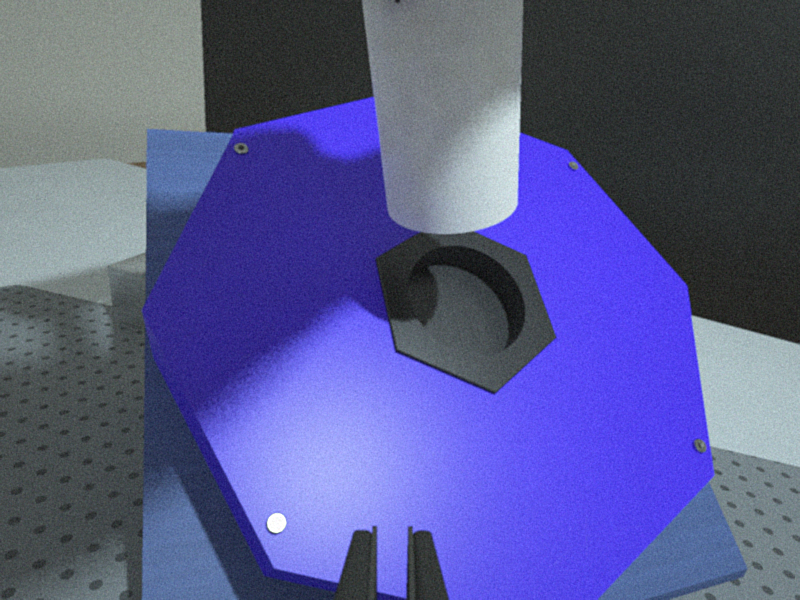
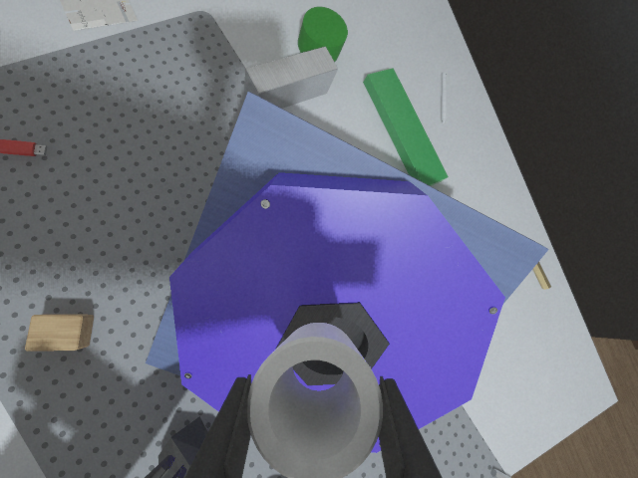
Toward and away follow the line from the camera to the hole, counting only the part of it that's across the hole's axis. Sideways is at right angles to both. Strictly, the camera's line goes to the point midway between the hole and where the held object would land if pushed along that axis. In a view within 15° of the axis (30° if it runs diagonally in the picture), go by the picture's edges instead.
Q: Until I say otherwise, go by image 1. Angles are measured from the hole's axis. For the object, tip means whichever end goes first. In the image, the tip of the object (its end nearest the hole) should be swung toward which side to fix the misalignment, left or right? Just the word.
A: left

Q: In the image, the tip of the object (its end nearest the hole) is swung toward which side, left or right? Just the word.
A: right

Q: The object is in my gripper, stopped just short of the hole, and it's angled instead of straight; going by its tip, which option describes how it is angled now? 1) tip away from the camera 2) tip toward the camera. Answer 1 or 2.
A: 2

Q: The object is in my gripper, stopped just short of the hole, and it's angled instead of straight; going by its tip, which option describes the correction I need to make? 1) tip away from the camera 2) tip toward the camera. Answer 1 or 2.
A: 1

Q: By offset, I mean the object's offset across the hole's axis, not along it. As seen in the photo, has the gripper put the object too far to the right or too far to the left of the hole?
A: It has put it too far to the left.
